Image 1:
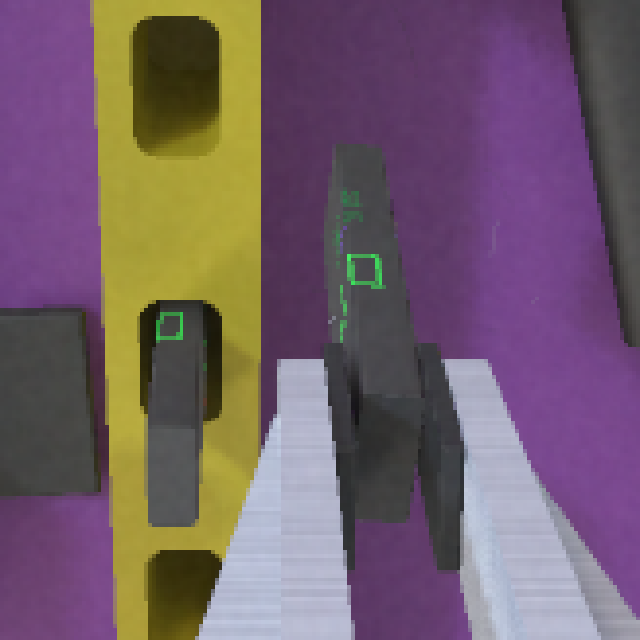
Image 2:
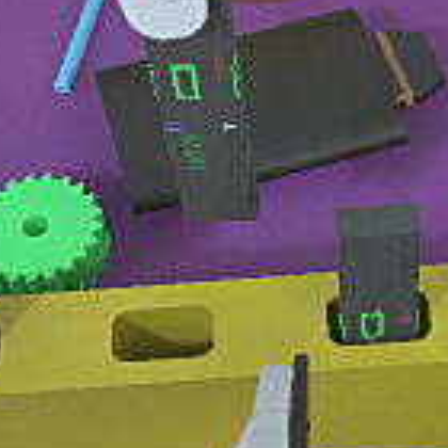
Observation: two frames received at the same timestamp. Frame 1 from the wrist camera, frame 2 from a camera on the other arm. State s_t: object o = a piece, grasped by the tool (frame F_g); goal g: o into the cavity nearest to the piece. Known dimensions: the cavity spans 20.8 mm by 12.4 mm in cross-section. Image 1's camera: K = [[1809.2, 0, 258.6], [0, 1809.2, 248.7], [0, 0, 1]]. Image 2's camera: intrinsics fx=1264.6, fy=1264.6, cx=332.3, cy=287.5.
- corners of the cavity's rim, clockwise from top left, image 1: [129, 15], [219, 15], [221, 157], [133, 157]
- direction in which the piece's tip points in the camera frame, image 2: [0.04, 0.56, 0.83]
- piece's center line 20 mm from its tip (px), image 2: [210, 145]
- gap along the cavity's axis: 8 mm
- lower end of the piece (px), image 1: [352, 195]
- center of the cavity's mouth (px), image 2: [163, 333]
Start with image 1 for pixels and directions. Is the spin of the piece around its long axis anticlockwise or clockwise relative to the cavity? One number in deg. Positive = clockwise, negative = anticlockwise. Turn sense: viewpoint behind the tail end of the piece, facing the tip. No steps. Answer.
6
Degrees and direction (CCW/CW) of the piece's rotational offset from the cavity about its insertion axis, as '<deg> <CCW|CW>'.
6 CW
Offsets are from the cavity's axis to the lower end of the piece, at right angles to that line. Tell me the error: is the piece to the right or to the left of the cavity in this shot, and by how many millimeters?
To the right, 24 millimeters
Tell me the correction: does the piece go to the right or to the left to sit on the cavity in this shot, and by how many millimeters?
To the left, 24 millimeters
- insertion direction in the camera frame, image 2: [0.04, 0.56, 0.83]
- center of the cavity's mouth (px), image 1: [176, 87]
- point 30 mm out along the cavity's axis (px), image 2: [137, 246]
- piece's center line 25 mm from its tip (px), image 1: [361, 271]
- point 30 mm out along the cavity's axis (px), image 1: [166, 166]
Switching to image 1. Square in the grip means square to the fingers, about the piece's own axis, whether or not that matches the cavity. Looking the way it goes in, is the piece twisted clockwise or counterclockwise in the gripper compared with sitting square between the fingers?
It's twisted clockwise in the gripper.
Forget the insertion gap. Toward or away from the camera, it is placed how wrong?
Too far away from the camera
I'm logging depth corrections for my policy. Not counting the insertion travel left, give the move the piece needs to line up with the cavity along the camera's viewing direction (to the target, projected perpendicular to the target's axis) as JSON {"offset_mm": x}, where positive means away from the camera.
{"offset_mm": -13}
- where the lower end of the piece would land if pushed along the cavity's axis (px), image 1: [349, 174]
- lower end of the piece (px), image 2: [222, 208]
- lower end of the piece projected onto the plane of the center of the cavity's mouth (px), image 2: [226, 230]
